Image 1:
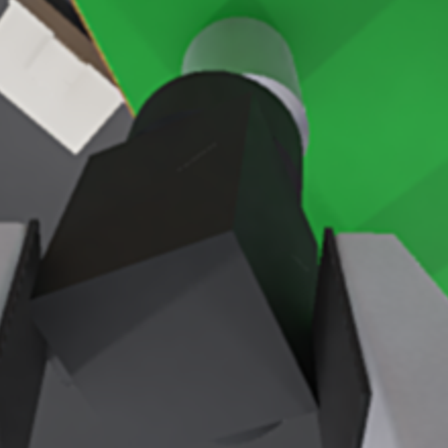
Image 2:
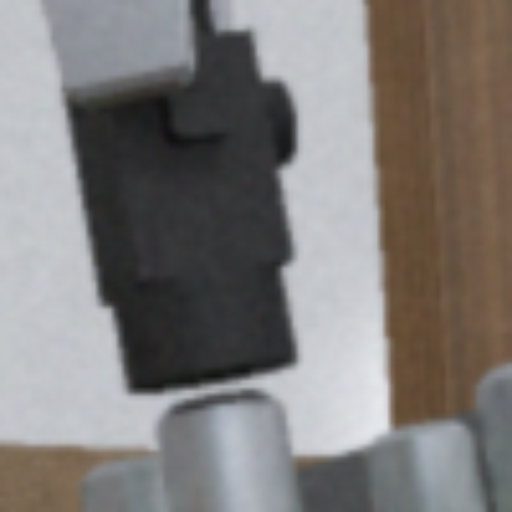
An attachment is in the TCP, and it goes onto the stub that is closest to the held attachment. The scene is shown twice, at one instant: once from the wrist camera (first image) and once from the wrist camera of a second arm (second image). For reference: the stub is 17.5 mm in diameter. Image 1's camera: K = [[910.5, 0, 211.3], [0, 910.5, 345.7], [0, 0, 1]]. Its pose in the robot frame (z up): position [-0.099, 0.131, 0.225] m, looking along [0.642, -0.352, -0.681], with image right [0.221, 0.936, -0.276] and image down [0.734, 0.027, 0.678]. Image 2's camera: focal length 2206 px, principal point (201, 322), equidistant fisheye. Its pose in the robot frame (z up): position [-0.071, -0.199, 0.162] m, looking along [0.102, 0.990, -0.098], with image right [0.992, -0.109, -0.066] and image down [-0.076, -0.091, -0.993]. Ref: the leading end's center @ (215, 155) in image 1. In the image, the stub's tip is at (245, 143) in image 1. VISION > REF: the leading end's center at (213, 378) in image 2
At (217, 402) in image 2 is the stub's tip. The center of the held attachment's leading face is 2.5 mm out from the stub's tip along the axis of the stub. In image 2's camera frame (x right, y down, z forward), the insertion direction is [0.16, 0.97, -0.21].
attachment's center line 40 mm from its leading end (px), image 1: (179, 333)
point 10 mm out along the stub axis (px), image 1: (248, 178)
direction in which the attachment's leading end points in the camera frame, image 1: [0.09, -0.60, 0.80]
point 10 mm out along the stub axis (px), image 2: (205, 329)
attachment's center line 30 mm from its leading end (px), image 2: (173, 158)
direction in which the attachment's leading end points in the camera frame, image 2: [0.18, 0.98, -0.10]
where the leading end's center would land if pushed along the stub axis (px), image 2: (216, 396)
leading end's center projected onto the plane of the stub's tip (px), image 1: (215, 147)
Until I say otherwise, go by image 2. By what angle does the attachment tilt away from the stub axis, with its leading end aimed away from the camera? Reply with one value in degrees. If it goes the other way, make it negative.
6
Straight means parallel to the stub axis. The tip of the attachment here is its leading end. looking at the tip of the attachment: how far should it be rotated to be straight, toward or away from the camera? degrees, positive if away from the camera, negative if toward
-6°
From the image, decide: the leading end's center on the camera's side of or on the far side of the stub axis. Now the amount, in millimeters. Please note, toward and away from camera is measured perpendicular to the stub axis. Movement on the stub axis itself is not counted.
camera's side, 4.0 mm
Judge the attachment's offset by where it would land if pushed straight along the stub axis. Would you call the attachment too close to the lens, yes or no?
Yes
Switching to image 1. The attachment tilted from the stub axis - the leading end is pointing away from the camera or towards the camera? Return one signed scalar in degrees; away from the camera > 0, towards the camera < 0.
1
